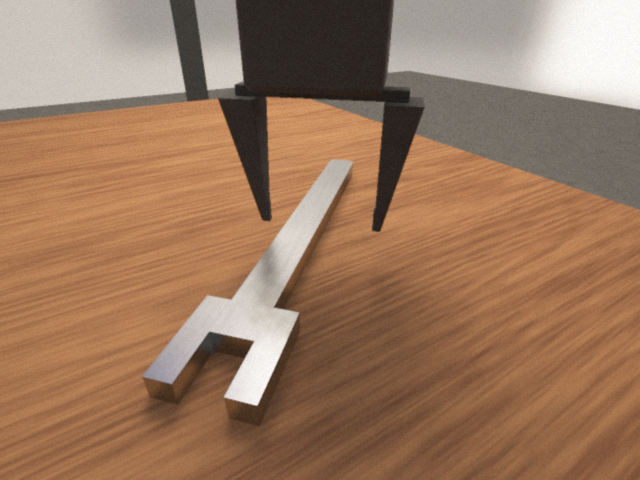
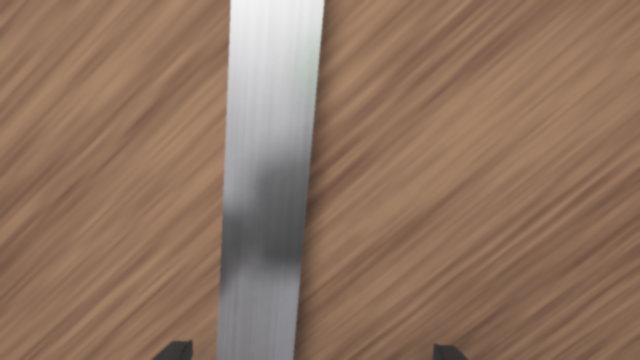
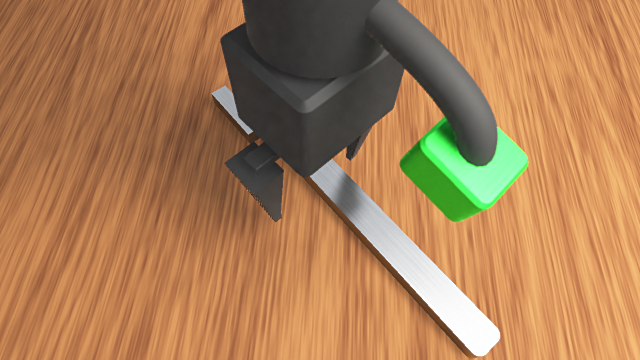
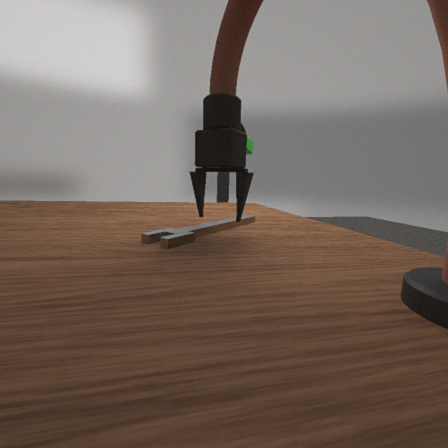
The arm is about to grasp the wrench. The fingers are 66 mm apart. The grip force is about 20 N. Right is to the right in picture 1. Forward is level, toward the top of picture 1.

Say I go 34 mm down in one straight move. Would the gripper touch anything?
Yes
